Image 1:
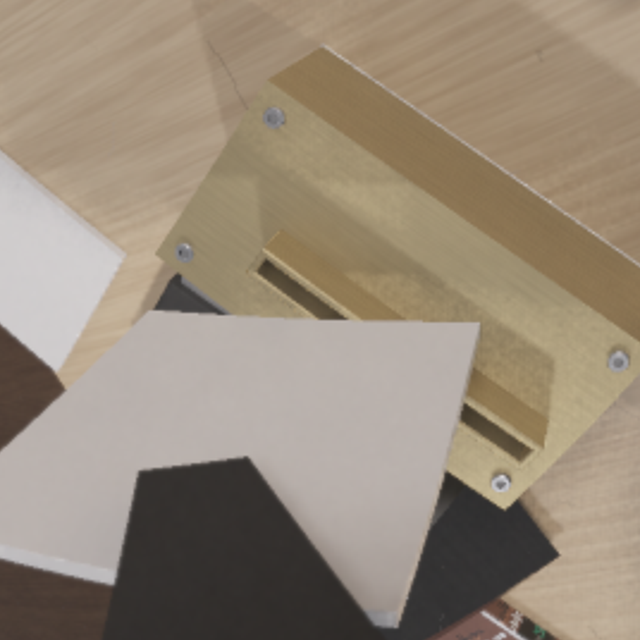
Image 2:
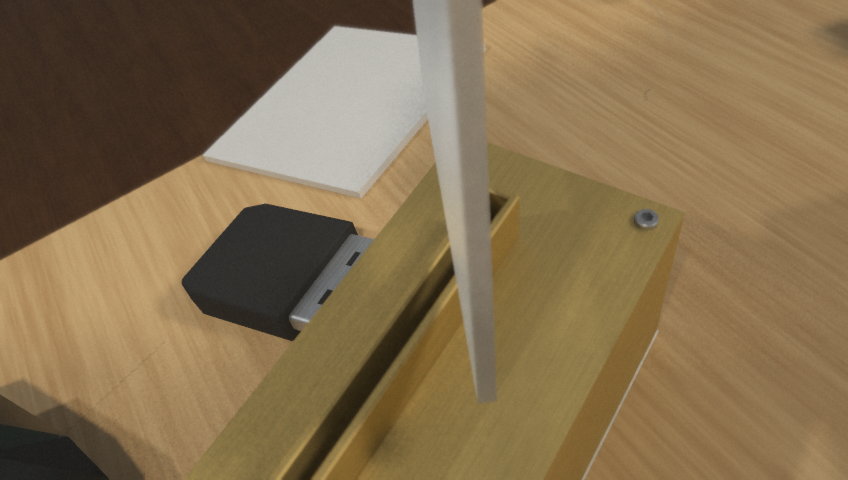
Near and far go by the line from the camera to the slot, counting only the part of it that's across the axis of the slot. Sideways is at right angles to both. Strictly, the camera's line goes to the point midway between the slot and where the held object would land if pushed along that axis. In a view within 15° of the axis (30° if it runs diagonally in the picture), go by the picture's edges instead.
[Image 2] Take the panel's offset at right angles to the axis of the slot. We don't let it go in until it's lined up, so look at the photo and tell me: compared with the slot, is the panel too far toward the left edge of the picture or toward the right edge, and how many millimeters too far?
Toward the right edge, 10.5 mm

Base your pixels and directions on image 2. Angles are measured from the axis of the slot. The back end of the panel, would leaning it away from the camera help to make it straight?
Yes

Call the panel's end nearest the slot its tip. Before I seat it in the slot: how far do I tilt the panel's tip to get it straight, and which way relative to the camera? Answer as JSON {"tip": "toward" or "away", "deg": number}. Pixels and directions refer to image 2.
{"tip": "toward", "deg": 2}

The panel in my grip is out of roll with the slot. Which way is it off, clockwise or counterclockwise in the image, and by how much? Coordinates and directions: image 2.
Counterclockwise, by 37°.

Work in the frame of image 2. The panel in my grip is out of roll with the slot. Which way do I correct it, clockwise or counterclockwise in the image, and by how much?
Clockwise, by 37°.

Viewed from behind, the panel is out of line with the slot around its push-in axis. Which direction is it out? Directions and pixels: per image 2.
Counterclockwise

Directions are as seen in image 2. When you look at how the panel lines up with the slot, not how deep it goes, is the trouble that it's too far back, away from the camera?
Yes

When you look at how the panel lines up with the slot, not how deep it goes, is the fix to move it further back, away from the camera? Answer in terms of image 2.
No
